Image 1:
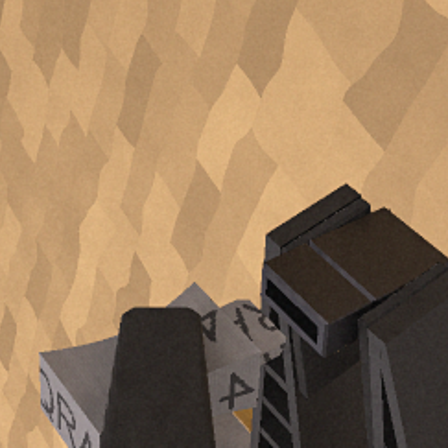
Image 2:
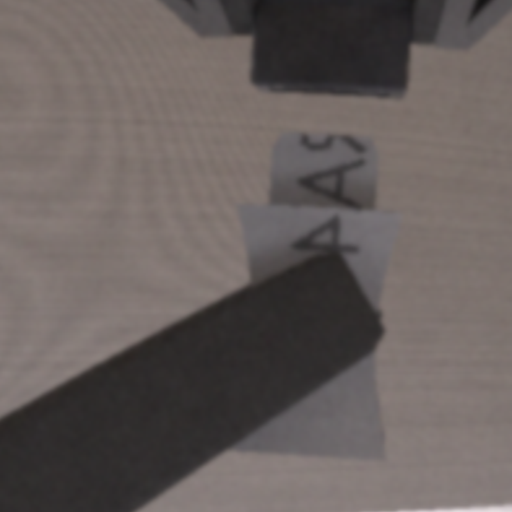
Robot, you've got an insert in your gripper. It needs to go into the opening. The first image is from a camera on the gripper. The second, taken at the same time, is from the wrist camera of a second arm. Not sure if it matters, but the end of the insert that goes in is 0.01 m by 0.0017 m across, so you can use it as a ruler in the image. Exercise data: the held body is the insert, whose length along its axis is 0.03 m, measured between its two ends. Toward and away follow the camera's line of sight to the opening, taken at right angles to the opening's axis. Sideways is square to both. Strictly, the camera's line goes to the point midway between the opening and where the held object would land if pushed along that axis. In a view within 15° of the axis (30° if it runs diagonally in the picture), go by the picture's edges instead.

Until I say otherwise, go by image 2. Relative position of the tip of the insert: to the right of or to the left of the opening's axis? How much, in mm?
0.0 mm
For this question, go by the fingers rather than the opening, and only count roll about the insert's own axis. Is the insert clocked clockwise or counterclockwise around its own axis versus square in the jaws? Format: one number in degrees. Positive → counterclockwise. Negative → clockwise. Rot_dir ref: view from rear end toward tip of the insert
0
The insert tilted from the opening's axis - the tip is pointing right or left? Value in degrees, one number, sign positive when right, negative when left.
0
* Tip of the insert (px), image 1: (267, 322)
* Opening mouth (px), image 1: (291, 310)
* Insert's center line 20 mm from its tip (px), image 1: (140, 385)
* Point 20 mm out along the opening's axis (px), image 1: (168, 371)
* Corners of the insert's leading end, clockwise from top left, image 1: (249, 299), (286, 337), (285, 345), (248, 307)
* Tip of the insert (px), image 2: (326, 134)
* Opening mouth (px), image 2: (329, 92)
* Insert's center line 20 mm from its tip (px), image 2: (315, 341)
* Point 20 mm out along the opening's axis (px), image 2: (317, 299)
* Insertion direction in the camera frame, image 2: [0.06, -0.96, -0.26]
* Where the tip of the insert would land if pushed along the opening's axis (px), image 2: (329, 92)
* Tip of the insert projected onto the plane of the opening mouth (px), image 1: (291, 310)
